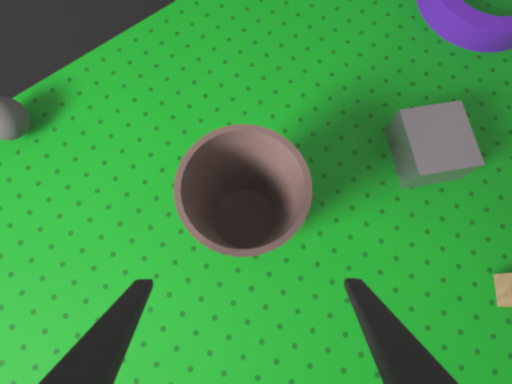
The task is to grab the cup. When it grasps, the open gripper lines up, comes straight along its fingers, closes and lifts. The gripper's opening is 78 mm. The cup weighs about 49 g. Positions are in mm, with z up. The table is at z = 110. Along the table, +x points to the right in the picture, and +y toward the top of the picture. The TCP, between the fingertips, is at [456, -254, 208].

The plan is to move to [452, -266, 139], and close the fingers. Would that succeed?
No.

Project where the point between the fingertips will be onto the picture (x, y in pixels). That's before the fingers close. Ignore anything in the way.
[243, 310]

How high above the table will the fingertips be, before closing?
29 mm
